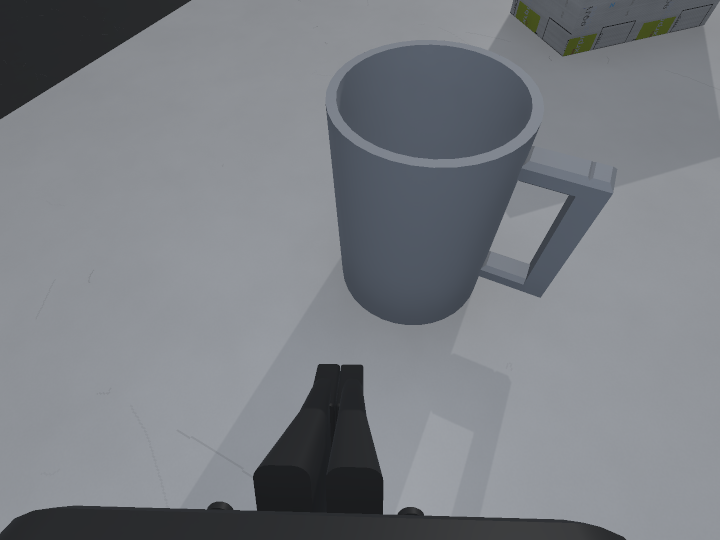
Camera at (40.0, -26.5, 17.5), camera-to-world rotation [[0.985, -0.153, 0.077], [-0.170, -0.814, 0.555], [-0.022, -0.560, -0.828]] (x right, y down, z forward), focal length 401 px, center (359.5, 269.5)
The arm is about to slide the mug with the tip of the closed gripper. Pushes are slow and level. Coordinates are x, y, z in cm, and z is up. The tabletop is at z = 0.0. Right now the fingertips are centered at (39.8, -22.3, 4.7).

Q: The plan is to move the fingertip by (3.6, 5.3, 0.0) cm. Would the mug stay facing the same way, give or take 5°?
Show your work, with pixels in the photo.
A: The push goes from (341, 387) to (411, 244).
In the photo, it goes mostly up.
The center of mass is at (430, 213). Projected to the push's height, it's at (431, 208).
The push's line passes through the center of mass.
Pushing up, through the center of mass, slides it with almost no turn.
Answer: Yes

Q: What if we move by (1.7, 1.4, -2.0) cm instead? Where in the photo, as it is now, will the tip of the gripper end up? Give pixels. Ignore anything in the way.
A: (382, 362)

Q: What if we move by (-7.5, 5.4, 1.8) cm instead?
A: (100, 255)

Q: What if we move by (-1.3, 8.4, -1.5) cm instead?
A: (290, 227)

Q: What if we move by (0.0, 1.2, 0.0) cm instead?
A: (336, 353)
